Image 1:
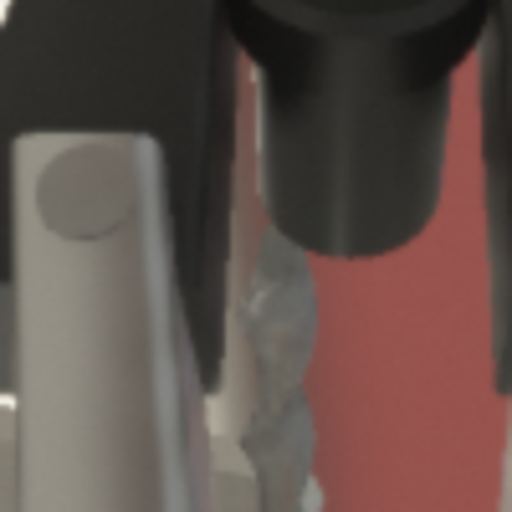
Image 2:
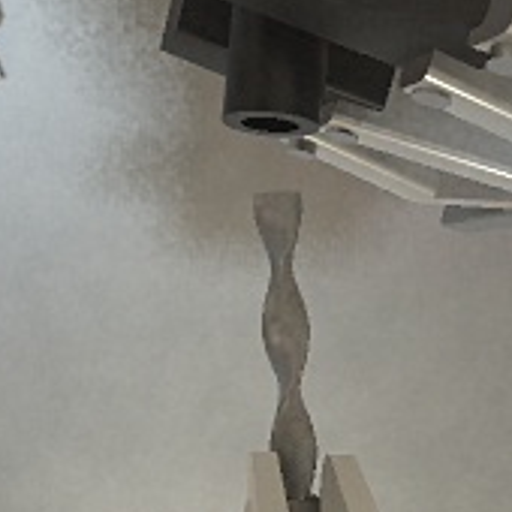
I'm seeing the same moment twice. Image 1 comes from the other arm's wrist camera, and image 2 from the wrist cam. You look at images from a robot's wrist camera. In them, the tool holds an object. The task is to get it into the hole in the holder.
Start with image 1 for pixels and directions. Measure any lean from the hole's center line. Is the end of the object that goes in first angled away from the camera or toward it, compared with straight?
away
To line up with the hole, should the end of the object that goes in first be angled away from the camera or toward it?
toward
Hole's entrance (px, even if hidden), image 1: x=350, y=179
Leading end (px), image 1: x=277, y=249
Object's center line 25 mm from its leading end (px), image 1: x=276, y=476
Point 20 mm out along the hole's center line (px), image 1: x=344, y=336
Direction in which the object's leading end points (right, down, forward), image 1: [0.03, -0.82, -0.58]
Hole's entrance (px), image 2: x=270, y=124
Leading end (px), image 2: x=276, y=192
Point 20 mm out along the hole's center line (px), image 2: x=252, y=297
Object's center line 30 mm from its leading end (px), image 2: x=293, y=451
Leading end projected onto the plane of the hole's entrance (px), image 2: x=284, y=116
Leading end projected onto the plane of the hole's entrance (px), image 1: x=275, y=178
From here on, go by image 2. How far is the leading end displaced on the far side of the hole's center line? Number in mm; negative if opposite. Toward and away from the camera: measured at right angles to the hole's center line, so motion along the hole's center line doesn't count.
-4
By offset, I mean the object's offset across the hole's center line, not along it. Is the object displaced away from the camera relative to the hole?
No
